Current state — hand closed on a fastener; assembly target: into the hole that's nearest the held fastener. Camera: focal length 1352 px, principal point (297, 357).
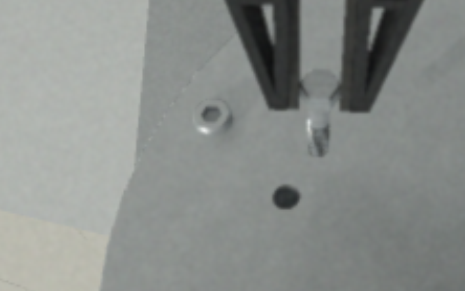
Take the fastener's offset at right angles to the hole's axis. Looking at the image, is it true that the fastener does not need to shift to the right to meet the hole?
Yes
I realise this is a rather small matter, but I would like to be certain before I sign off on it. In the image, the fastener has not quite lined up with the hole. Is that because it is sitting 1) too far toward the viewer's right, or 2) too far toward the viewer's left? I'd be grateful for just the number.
1
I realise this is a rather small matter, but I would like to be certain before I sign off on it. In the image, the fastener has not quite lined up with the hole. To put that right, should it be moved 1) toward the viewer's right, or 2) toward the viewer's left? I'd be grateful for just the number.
2
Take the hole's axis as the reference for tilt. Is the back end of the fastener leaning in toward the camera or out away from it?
toward
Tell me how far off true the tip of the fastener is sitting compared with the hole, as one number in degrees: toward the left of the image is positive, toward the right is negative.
9°
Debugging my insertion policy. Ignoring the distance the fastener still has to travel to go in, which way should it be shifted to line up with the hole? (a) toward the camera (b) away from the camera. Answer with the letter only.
a
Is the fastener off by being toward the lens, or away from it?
Away from the lens, 2.1 mm.
